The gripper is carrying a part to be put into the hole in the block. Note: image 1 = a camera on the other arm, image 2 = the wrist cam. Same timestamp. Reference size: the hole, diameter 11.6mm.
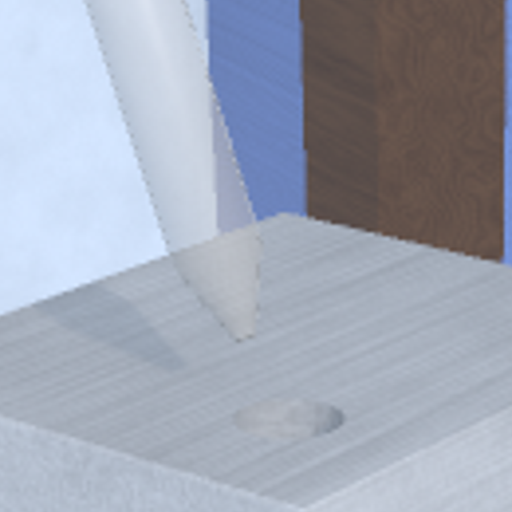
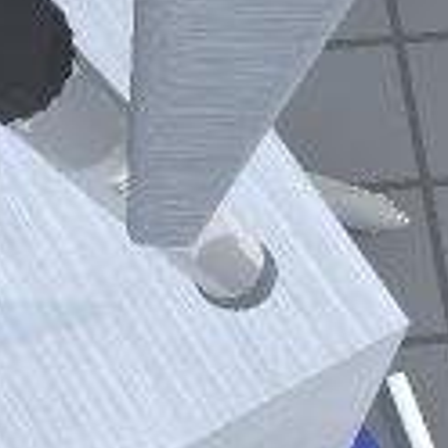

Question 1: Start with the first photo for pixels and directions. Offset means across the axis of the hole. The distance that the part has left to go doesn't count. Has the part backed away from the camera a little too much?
No

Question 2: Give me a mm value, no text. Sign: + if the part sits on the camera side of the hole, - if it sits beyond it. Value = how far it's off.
1

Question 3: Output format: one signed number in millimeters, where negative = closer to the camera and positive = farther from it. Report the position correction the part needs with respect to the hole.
1

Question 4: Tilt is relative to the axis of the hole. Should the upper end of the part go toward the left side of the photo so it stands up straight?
No

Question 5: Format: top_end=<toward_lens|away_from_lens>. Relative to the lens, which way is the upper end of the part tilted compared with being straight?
top_end=away_from_lens

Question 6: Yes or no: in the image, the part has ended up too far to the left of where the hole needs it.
Yes

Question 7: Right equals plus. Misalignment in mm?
-4 mm

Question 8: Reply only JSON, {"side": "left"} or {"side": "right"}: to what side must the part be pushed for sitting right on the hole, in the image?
{"side": "right"}
